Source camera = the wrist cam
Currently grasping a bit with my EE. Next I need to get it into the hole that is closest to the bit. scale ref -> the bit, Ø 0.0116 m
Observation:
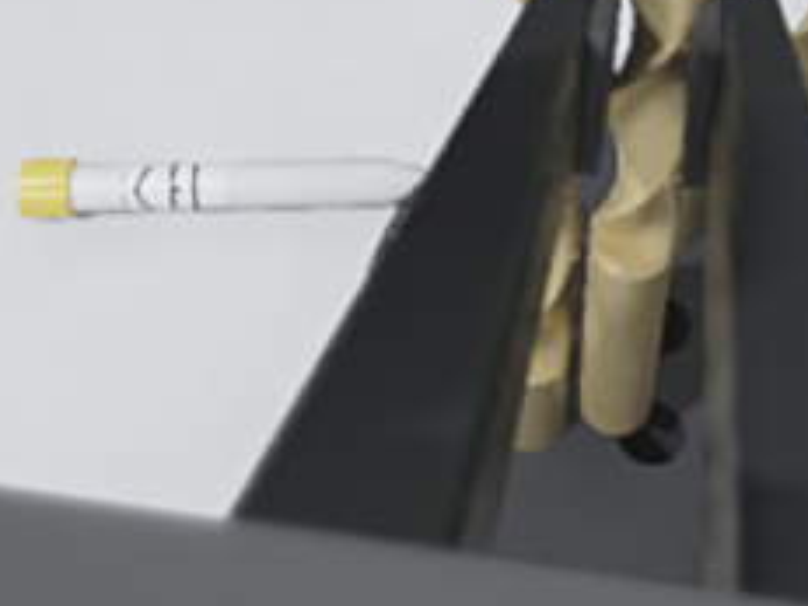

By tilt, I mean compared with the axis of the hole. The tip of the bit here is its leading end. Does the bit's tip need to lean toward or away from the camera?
It needs to lean toward the camera.
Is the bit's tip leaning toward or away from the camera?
It's leaning away from the camera.
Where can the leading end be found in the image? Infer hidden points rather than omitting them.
(614, 404)
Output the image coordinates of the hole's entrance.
(650, 432)
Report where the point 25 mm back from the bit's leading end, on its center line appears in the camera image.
(621, 336)
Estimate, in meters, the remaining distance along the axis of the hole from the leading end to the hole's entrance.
0.0077 m
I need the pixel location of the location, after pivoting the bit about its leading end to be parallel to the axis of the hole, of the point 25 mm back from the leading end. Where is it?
(622, 328)
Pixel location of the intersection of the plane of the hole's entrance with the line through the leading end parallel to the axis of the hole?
(612, 425)
